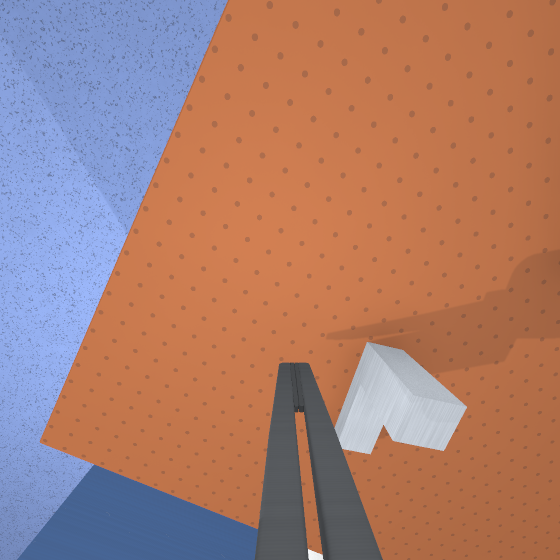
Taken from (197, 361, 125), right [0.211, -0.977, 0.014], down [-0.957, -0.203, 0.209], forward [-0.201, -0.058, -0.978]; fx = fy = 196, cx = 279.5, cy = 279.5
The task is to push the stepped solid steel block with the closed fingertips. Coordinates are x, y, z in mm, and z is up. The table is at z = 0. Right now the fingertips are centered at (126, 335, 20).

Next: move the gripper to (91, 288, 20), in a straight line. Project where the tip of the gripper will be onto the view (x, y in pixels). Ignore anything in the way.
(352, 424)

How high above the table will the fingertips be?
20 mm

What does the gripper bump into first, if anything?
Nothing
